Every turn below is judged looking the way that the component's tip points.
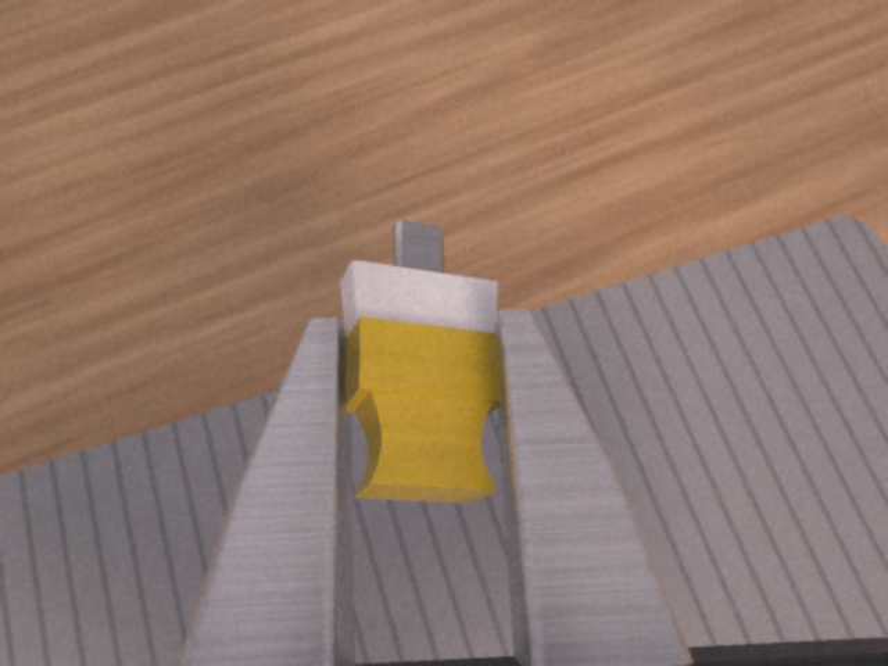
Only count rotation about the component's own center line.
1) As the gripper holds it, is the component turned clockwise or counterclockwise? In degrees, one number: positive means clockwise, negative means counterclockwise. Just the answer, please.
21
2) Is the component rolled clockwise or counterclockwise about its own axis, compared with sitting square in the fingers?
clockwise
